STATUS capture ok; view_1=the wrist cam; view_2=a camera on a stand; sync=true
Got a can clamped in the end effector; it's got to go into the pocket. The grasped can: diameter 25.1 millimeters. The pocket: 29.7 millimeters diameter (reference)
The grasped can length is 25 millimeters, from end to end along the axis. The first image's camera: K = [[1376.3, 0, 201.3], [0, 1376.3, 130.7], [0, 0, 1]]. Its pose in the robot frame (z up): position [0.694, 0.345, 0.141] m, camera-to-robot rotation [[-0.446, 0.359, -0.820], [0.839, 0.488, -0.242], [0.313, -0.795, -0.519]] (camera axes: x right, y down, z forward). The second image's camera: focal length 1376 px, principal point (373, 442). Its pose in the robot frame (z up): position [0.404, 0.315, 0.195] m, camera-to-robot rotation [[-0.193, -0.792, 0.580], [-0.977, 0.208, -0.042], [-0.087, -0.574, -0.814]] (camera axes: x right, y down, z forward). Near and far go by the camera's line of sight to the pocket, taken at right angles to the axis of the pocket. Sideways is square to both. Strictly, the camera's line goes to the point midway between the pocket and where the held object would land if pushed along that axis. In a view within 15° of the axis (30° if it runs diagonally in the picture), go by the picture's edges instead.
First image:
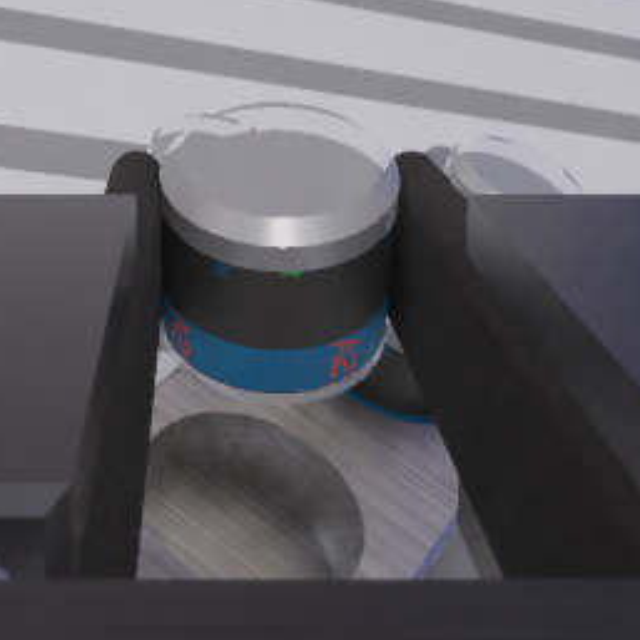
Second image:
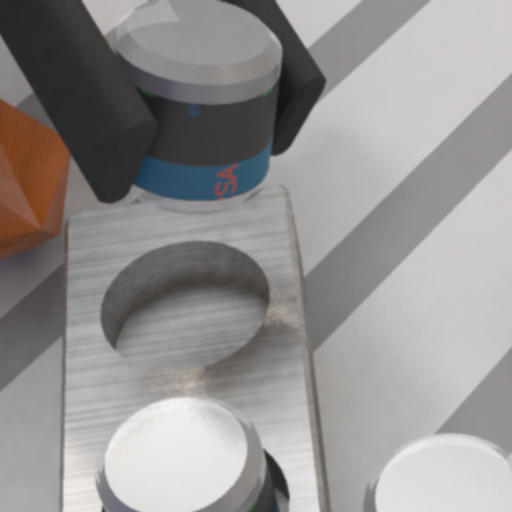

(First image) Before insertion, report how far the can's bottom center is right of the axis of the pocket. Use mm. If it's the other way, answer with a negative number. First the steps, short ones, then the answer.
Bottom at (272, 339), pocket at (253, 501)
Gap along the axis ≈ 25.6 mm
Pushed straight in, it lands at (202, 487)
Its miss has a component of 51.5 px left
Scale that way ≈ 8.15 px/mm
Offset = 51.5 / 8.15 = 6.3 mm
Answer: -6.3
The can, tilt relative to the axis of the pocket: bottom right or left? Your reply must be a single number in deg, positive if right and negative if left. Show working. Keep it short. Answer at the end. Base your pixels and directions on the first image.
Bottom at (272, 339)
20 mm back along its center line: (278, 198)
If it were straight, that would be at (336, 204)
The difference has a component of 54.7 px left
At about 9.46 px/mm, that's 54.7 / 9.46 = 5.8 mm
Its top leans asin(5.8 / 20) = 17° that way, so its bottom points right
Answer: +17
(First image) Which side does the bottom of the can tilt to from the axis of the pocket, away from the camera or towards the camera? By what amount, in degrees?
7 degrees away
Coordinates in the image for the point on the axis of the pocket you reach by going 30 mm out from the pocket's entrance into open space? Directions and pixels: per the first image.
(341, 327)
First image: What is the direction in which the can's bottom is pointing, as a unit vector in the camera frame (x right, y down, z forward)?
[0.00, 0.83, 0.56]
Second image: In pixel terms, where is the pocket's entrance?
(185, 303)
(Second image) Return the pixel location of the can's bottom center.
(188, 177)
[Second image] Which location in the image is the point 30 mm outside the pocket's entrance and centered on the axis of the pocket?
(146, 176)
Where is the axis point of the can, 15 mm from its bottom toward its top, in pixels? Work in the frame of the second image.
(194, 92)
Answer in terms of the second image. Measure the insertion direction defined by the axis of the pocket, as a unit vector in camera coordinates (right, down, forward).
[0.09, 0.57, 0.81]
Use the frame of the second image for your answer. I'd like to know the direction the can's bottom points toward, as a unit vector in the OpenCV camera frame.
[-0.15, 0.73, 0.67]
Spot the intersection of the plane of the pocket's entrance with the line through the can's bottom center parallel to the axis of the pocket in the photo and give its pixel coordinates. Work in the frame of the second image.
(217, 284)
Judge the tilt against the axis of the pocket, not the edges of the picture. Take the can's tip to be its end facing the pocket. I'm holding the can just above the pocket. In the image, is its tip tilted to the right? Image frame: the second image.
No
